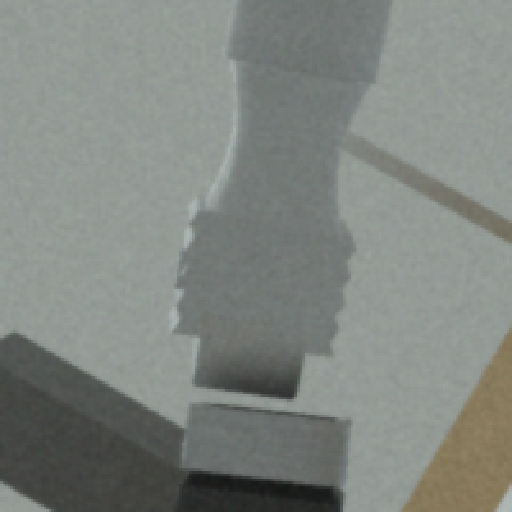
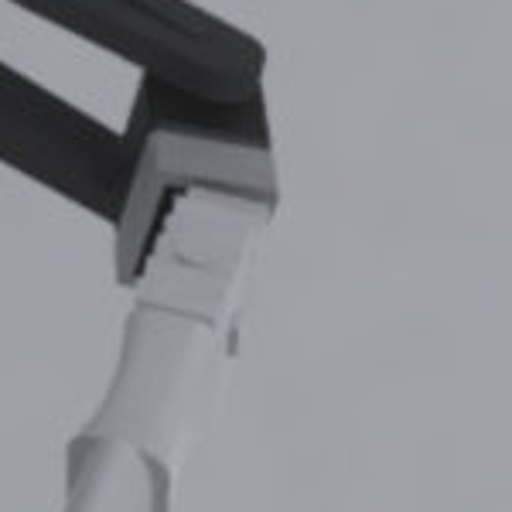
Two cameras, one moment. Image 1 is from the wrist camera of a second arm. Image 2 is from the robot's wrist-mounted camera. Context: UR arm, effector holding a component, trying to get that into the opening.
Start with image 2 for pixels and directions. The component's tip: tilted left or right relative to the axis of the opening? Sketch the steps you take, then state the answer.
Tip at [226, 233]
30 mm back along its center line: [147, 424]
If it were straight, that would be at [248, 432]
The difference has a component of 100.2 px left
At about 9.72 px/mm, that's 100.2 / 9.72 = 10.3 mm
Its rear end leans asin(10.3 / 30) = 20° that way, so its tip points right
Final answer: right

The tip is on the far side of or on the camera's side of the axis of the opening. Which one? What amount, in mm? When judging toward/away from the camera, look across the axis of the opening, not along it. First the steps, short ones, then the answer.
Image 2: tip at [226, 233], opening at [195, 239]
Image 1: tip at [241, 380], opening at [273, 412]
Let g be the gap along the axis, d the offset away from image 2's camera, and s the offset to the right in image 2
s ≈ 3.8 mm
In image 2 it looks -0.4 mm out along the axis: 0.68 g + 0.73 d - 0.01 s = -0.4
In image 1 it looks 3.5 mm out along the axis: 1.0 g + 0.01 d + 0.03 s = 3.5
Solving: g = 3.4 mm, d = -3.7 mm
Final answer: camera's side, 3.7 mm

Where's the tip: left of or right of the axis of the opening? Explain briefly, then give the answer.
Tip at [226, 233], opening at [195, 239]
Gap along the axis ≈ 3.4 mm
Pushed straight in, it lands at [224, 214]
Its miss has a component of 31.4 px right
Scale that way ≈ 8.32 px/mm
Offset = 31.4 / 8.32 = 3.8 mm
Final answer: right

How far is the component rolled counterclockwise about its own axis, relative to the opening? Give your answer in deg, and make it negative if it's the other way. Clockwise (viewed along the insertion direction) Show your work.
Across its tip, its midline runs from [190, 224] to [263, 243]
Matched to the opening, that would run from [191, 219] to [262, 248]
So it's rolled about 13° counterclockwise
Final answer: 13

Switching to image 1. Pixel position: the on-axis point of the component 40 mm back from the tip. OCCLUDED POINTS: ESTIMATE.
[300, 66]

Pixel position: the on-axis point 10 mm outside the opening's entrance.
[282, 331]

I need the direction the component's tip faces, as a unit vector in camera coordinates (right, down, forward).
[-0.18, 0.96, 0.21]

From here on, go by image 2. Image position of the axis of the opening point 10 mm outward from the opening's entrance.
[200, 297]

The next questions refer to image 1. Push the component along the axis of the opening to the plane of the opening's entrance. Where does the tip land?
[238, 407]

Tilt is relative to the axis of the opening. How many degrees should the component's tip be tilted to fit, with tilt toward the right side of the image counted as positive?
4°
